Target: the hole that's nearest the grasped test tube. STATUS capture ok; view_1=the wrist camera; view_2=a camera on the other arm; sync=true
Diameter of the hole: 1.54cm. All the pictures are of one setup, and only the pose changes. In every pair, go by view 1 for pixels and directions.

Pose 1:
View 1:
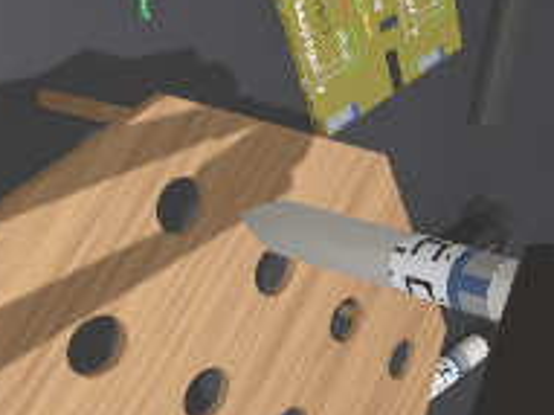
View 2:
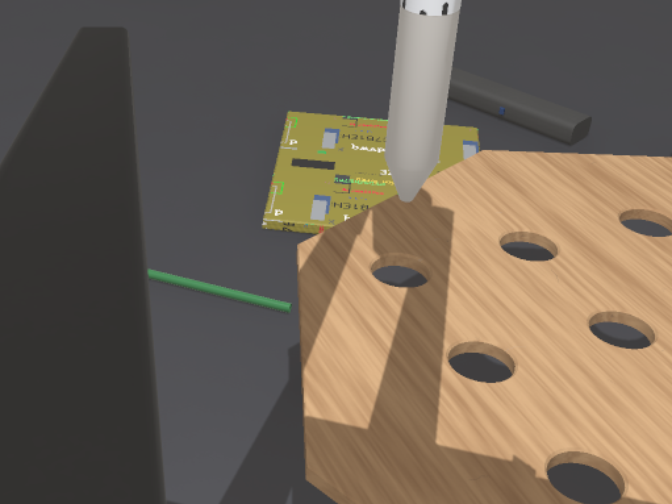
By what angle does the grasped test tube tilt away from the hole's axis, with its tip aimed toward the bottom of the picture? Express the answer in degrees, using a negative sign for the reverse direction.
0
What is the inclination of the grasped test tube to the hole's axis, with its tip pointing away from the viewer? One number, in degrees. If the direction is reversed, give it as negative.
1
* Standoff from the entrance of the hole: 2.05 cm

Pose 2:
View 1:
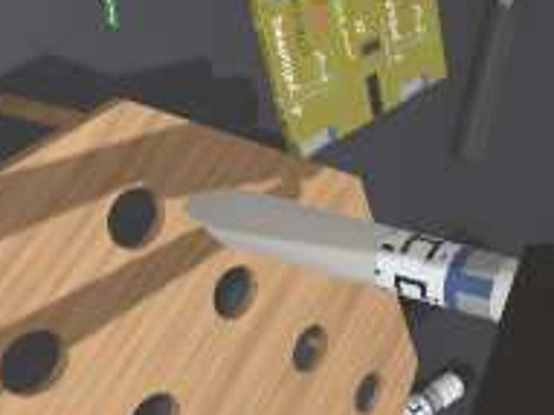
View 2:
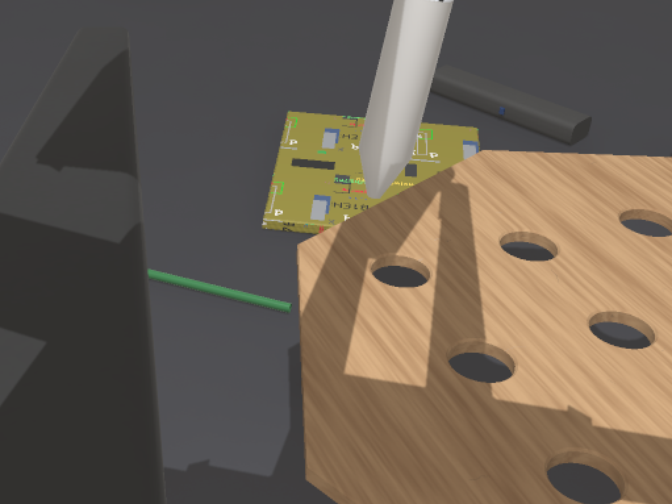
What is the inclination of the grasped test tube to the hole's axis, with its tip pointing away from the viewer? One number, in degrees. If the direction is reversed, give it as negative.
-12
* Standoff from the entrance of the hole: 2.15 cm

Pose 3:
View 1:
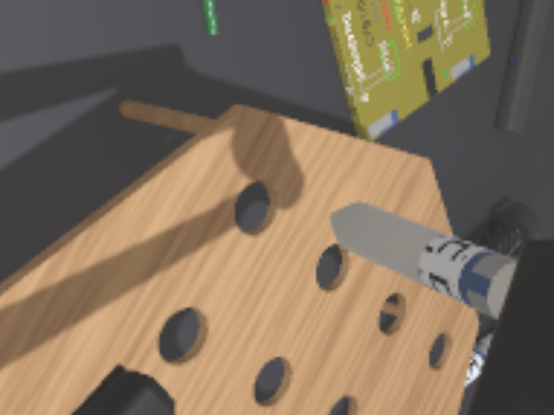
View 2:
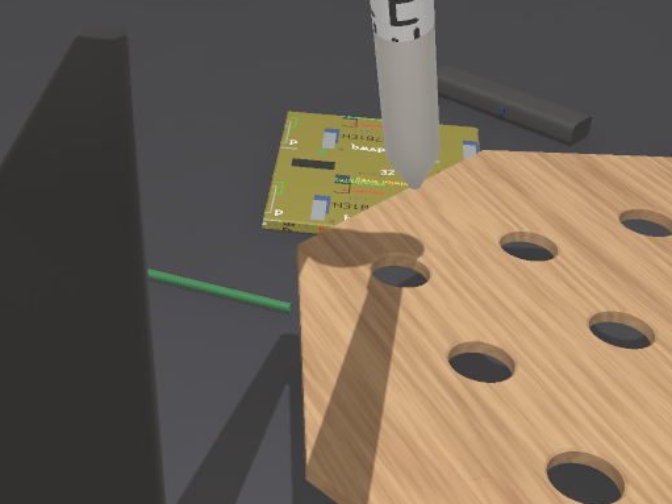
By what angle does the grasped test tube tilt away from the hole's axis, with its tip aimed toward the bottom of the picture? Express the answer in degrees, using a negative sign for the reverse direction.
-4
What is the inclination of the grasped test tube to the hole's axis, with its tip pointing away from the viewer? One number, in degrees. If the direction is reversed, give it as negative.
19
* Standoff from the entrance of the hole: 2.27 cm

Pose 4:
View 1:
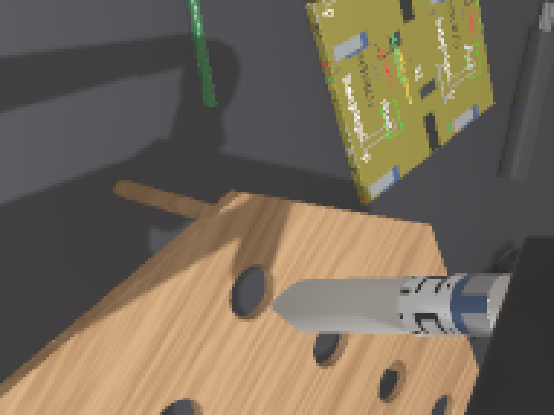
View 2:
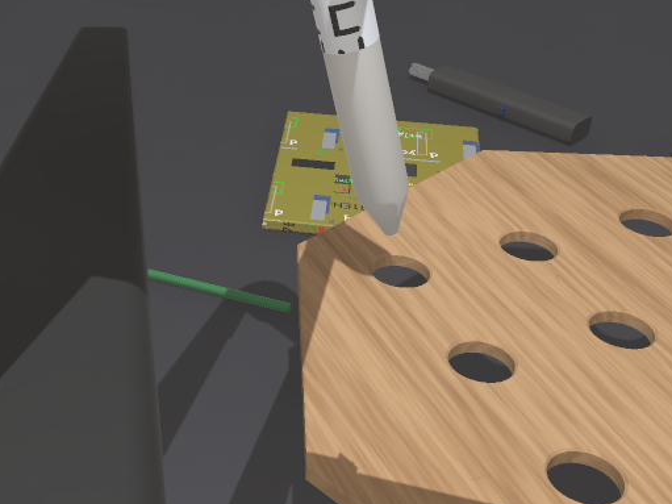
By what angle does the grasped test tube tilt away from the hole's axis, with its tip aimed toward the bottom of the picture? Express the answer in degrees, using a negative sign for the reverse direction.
12
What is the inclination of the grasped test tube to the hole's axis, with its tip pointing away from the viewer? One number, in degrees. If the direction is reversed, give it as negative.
13
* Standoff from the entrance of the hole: 1.41 cm

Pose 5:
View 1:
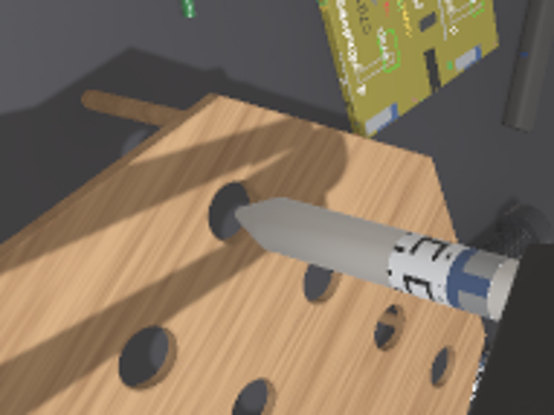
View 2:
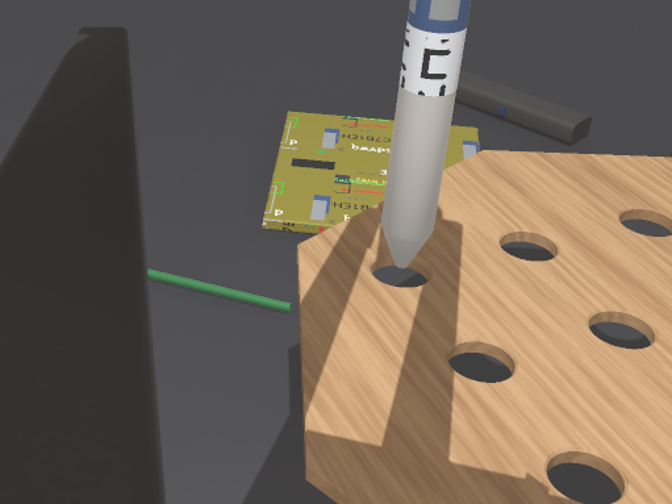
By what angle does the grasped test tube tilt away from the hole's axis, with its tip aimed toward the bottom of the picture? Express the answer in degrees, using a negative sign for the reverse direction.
0
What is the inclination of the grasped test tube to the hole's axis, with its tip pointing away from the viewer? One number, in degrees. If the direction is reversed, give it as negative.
0
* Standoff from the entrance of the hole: 0.16 cm
